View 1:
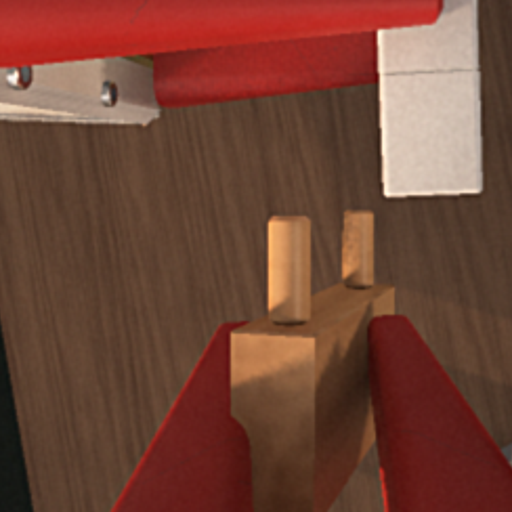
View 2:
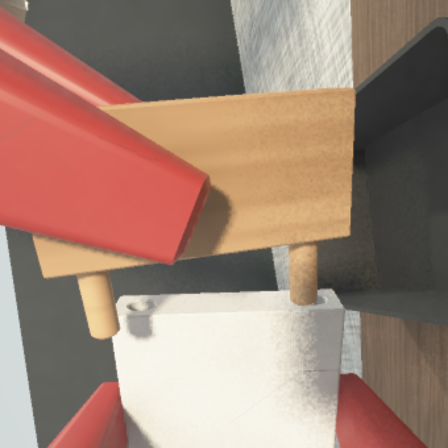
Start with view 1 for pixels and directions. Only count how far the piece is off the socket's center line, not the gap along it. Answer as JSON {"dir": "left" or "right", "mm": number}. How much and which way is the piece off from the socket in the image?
{"dir": "left", "mm": 15}
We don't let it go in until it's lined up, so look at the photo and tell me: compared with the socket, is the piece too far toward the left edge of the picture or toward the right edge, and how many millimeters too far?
Toward the left edge, 15 mm
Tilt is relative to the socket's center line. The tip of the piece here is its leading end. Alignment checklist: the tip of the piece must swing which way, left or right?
left
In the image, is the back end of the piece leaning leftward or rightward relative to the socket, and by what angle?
Leftward, 2°
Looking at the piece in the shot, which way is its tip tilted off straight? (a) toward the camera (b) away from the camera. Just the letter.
b
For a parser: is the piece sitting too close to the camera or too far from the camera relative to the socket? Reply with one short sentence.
It is too close to the camera.
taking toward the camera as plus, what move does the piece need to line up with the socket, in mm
-4 mm
